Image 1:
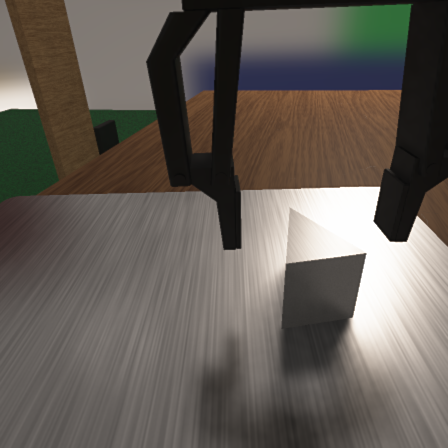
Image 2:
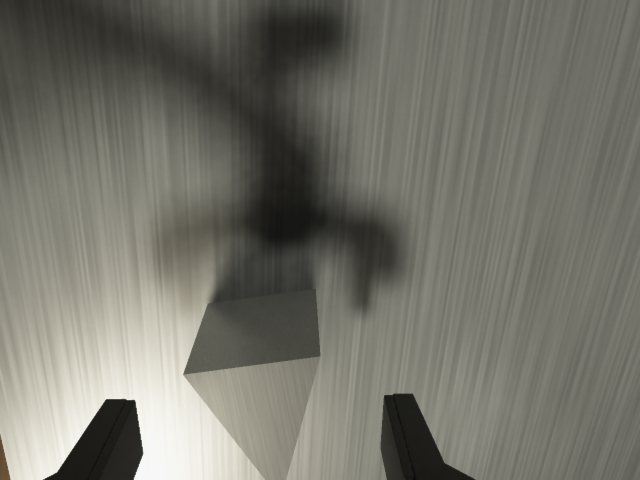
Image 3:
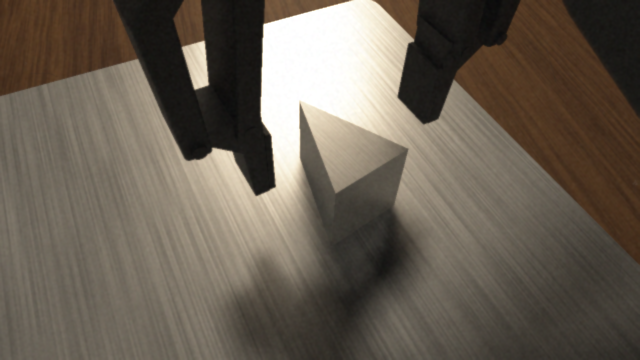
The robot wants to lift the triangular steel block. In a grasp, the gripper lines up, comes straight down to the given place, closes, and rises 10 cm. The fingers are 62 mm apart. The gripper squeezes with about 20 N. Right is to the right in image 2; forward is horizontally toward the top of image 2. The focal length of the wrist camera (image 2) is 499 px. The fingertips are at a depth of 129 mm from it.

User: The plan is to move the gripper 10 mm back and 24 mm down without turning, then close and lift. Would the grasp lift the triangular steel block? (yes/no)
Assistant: yes
